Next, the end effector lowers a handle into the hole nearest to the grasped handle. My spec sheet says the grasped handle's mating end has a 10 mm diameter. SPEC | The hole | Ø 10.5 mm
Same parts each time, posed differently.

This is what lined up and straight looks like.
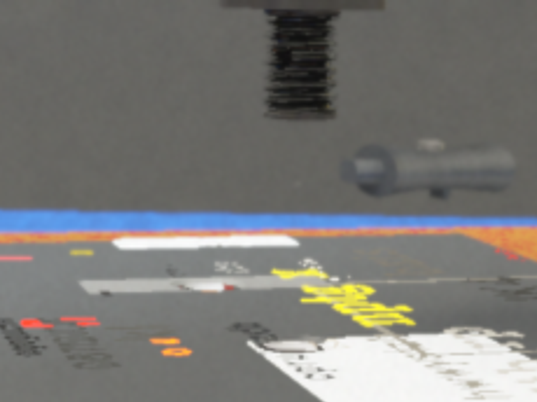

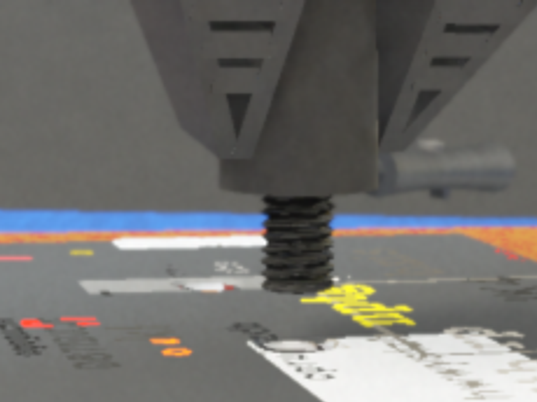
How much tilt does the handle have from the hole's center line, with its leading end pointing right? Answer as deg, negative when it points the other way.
1

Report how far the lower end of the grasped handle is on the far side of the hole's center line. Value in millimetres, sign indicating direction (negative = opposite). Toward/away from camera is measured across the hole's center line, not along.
2.1

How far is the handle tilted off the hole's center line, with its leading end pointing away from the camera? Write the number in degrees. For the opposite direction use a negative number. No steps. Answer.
1

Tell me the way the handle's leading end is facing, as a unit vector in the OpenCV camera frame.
[0.00, 0.95, 0.32]

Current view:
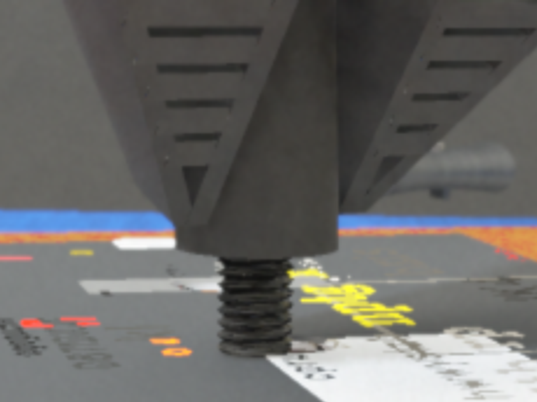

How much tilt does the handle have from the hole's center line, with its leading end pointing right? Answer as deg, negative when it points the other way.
0

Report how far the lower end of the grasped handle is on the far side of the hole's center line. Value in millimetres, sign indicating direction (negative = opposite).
-6.7

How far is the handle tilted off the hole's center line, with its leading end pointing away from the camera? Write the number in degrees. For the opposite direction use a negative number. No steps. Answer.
0

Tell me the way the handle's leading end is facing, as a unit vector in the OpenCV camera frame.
[-0.02, 0.95, 0.31]

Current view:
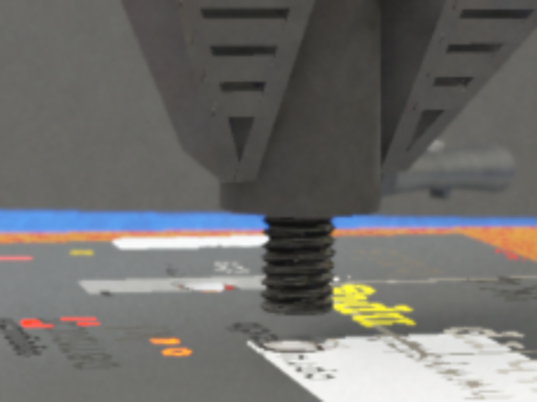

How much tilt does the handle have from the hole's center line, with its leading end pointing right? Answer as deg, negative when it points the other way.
0

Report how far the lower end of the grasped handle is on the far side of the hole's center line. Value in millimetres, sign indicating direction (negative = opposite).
0.0

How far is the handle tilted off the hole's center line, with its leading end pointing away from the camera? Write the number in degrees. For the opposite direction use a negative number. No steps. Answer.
0

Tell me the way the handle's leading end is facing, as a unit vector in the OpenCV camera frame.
[-0.02, 0.95, 0.31]

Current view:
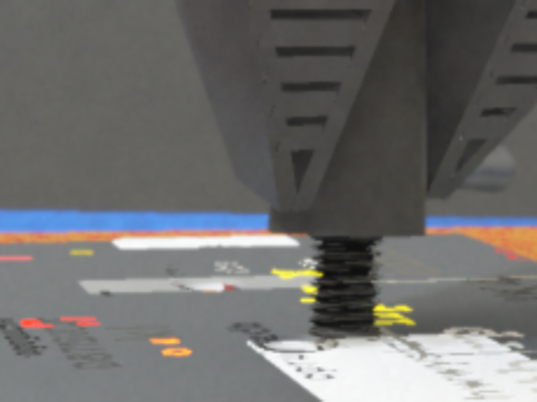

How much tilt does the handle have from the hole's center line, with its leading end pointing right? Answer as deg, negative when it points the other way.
0

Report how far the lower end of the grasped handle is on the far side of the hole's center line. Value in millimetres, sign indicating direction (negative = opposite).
1.6

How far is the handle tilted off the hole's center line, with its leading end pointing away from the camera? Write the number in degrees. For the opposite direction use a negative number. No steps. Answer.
-6

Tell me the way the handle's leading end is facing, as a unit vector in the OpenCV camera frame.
[-0.02, 0.98, 0.22]
